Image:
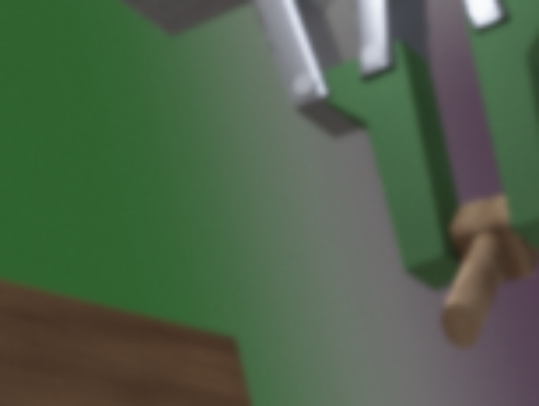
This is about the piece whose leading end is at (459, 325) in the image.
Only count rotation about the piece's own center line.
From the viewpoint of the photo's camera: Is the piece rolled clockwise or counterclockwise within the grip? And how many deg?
9° clockwise
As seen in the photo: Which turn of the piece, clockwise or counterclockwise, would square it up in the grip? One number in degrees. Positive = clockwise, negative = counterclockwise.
-9
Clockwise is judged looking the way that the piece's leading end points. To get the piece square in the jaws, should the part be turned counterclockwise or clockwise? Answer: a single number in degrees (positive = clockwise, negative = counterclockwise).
9
